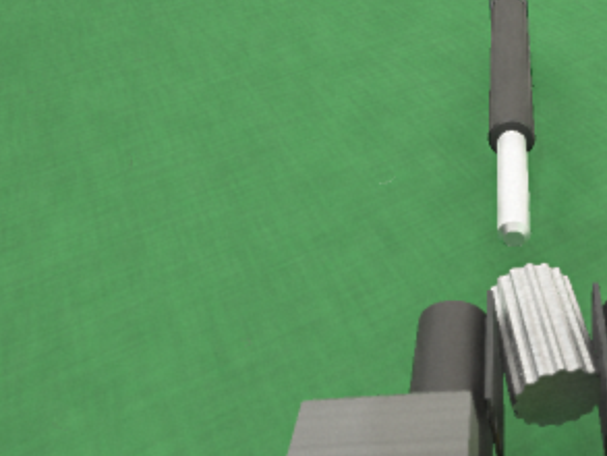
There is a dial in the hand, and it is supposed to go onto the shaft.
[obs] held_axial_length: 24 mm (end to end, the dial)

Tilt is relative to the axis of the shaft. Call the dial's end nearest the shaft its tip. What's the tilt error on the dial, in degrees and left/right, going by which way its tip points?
10° left
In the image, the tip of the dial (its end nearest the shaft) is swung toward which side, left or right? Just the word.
left
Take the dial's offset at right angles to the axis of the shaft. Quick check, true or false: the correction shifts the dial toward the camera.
False
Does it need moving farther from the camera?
Yes.
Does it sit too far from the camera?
No.
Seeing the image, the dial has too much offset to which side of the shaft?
The right
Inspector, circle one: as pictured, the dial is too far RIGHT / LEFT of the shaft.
Right
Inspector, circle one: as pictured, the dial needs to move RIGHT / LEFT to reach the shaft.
Left
